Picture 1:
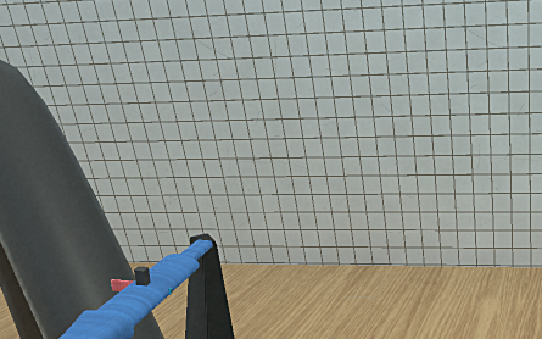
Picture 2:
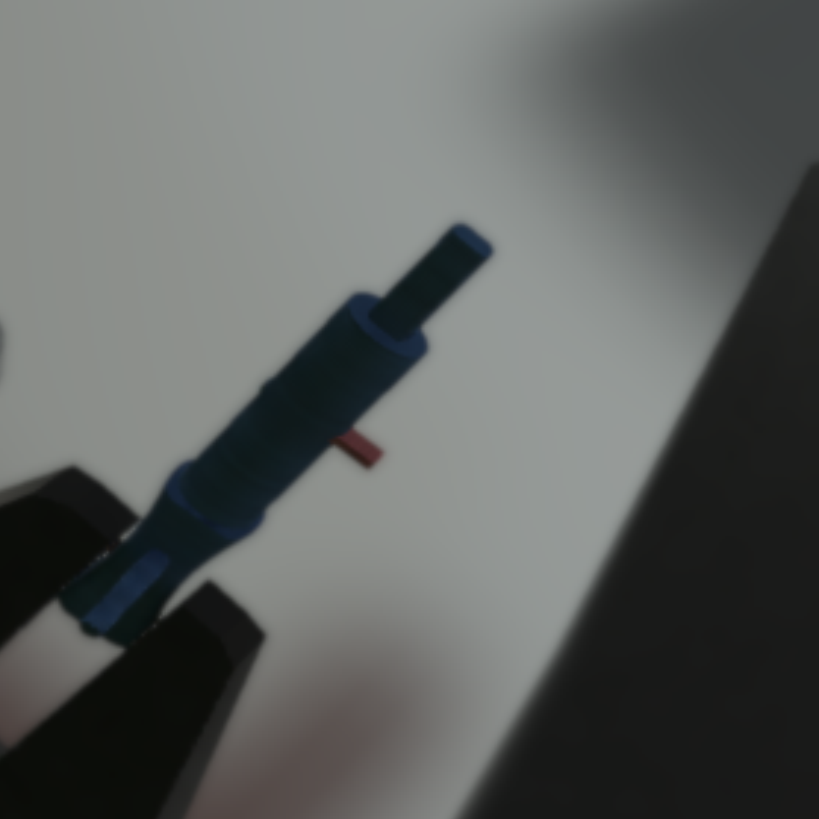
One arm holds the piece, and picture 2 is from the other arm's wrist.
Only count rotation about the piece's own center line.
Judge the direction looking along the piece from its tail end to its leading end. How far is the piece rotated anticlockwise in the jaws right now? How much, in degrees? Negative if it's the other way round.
-5

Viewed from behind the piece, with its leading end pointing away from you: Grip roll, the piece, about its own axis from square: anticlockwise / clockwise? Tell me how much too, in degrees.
clockwise, 5 deg
